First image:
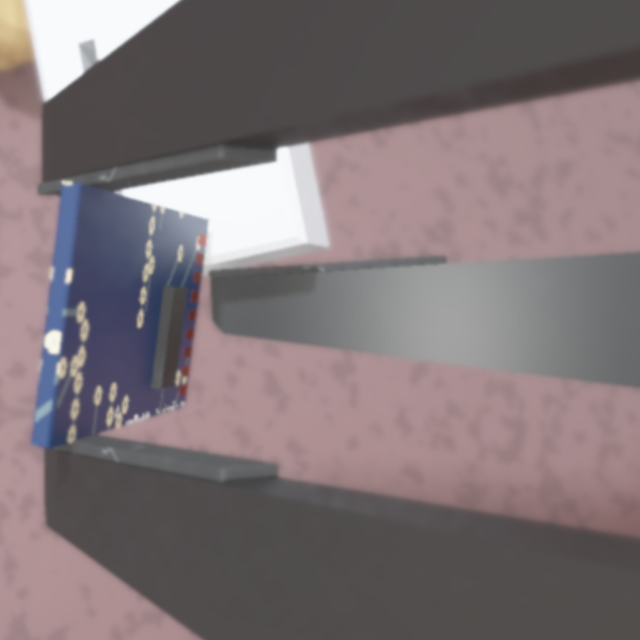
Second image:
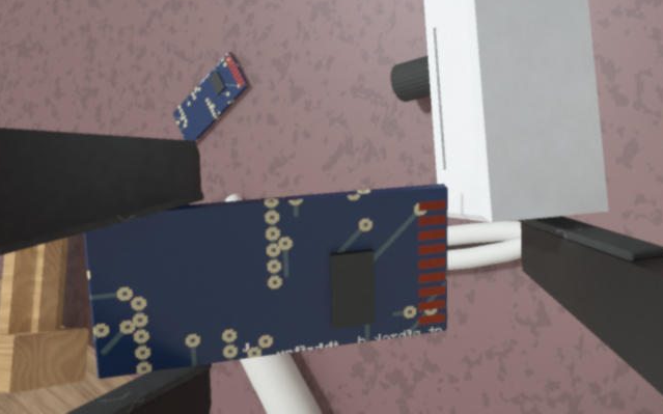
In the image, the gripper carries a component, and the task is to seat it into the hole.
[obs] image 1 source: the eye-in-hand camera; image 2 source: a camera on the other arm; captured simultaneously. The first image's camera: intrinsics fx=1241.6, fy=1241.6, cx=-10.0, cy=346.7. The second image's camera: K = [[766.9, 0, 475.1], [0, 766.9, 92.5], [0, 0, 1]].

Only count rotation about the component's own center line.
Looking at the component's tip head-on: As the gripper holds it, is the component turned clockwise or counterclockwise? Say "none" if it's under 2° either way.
Counterclockwise

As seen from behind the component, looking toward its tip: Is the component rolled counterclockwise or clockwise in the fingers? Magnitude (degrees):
Clockwise, 7.9°

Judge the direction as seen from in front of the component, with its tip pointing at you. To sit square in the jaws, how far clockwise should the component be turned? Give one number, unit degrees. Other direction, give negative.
7.9

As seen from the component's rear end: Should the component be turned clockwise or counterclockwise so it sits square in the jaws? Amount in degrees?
Counterclockwise, 7.9°
